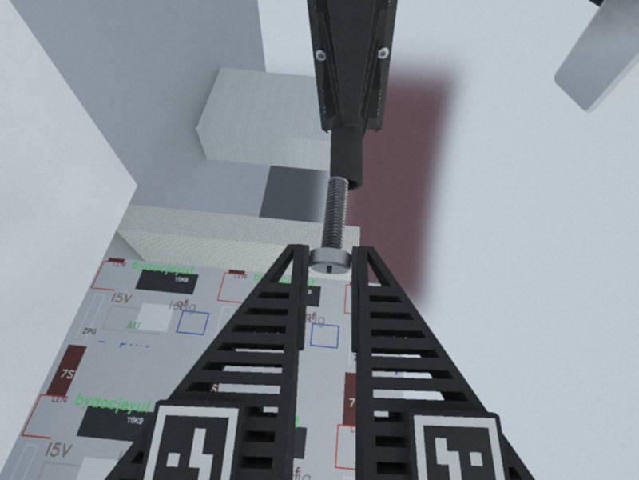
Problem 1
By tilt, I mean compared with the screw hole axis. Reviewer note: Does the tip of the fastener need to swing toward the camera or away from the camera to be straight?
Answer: The tip needs to swing 5.3° toward the camera.
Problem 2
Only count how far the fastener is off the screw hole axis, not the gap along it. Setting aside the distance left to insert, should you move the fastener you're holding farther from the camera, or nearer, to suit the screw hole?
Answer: Farther
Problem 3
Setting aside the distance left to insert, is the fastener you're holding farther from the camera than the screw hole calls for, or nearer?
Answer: Nearer
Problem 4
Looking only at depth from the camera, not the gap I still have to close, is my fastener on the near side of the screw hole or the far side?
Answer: It's on the near side.
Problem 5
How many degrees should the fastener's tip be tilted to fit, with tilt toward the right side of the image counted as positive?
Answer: -4.2°
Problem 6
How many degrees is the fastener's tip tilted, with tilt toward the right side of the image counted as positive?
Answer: 4.2°
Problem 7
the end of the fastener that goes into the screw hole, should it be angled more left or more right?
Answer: left
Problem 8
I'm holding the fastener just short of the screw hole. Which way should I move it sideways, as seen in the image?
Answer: Right.
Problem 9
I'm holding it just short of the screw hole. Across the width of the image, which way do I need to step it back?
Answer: To the right.
